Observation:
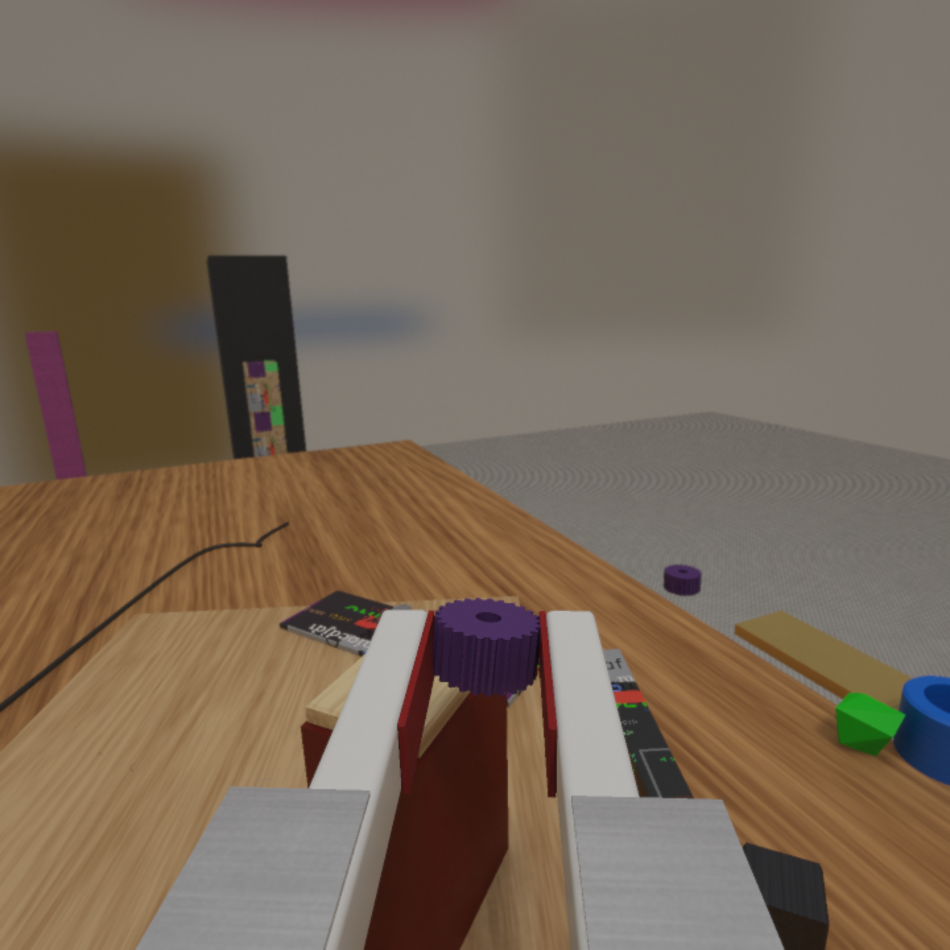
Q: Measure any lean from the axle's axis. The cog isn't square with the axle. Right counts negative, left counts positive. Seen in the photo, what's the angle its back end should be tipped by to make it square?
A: 7°
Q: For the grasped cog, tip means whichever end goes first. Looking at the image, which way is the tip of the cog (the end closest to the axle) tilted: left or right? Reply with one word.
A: left
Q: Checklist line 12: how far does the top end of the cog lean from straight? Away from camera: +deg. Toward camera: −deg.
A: 6°
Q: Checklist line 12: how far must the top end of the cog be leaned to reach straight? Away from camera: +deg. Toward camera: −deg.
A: -6°
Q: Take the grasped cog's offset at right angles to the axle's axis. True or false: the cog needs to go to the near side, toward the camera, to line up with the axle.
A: False
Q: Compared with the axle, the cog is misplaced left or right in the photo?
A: Right
